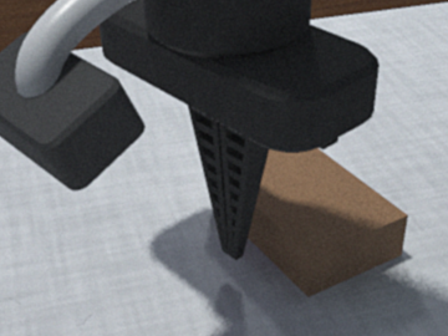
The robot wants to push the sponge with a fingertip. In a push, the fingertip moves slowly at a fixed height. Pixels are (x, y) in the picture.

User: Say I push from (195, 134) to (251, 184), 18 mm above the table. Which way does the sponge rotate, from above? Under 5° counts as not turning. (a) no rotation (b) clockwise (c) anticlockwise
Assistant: c
